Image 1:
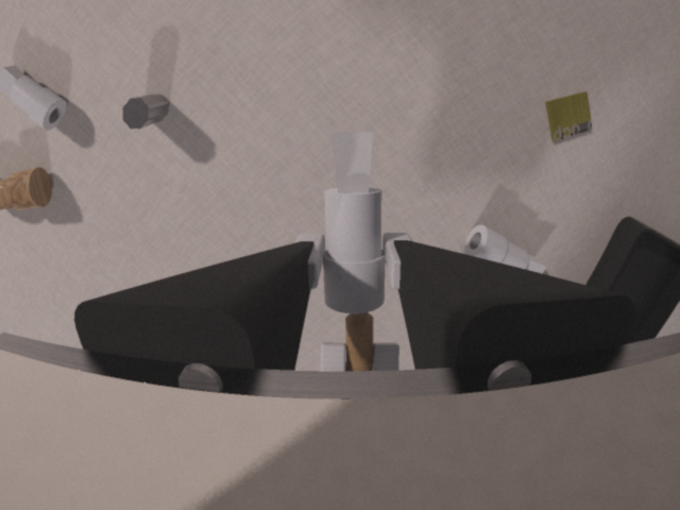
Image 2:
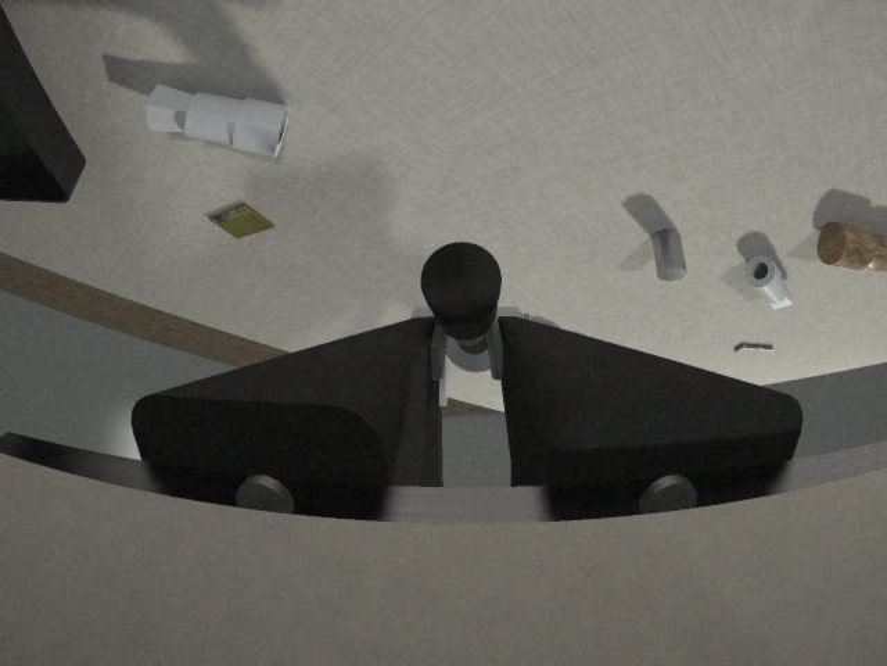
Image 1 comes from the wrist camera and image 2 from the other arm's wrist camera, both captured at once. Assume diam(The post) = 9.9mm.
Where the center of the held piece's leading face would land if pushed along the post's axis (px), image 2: (474, 333)
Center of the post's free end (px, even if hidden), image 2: (468, 330)
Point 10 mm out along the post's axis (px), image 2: (469, 336)
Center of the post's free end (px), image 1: (359, 313)
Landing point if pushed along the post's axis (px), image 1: (354, 315)
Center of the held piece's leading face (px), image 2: (474, 337)

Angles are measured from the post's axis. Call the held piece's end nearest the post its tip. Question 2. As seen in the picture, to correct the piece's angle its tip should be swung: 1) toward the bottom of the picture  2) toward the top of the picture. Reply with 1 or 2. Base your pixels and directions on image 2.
2

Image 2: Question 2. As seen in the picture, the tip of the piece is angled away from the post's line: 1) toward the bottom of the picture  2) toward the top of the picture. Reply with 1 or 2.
1
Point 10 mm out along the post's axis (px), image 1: (359, 288)

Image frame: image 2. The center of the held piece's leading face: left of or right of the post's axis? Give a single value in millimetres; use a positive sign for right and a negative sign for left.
2

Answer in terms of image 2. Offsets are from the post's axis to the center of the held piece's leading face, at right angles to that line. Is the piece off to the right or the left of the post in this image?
The right
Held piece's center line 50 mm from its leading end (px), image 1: (352, 147)
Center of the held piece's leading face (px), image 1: (354, 300)
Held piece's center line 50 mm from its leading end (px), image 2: (475, 352)

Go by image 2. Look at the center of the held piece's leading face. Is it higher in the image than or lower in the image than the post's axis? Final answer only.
Lower
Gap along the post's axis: 6 mm

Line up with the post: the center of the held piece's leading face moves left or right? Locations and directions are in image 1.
Right

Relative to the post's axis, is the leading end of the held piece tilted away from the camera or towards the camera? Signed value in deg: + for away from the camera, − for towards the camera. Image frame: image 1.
-3

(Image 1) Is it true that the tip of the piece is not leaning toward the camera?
No
